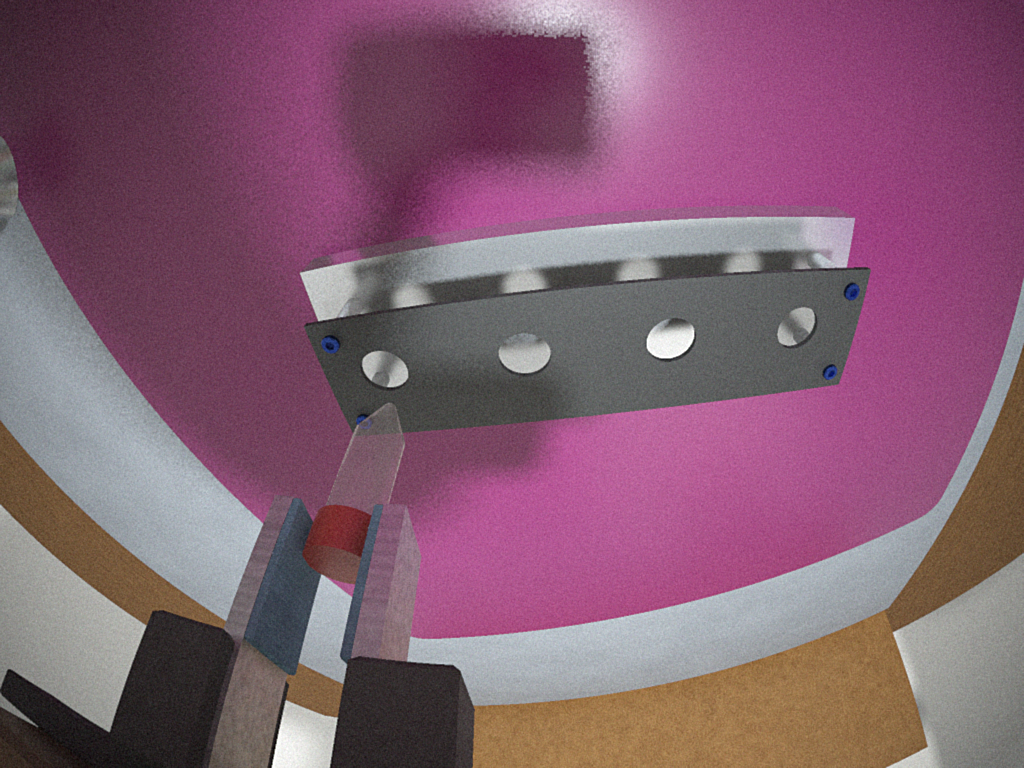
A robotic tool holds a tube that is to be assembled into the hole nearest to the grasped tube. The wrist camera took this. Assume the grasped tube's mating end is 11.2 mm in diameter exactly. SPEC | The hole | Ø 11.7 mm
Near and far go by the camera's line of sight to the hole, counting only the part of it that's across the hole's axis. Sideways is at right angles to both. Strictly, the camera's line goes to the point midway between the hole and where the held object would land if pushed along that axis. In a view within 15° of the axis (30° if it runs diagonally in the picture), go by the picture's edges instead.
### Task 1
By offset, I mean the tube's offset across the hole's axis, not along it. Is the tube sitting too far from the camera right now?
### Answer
Yes
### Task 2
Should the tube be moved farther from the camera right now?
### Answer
No
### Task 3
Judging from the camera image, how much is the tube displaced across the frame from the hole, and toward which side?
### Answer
4.3 mm toward the right
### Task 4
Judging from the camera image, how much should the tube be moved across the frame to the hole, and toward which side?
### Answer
4.3 mm toward the left
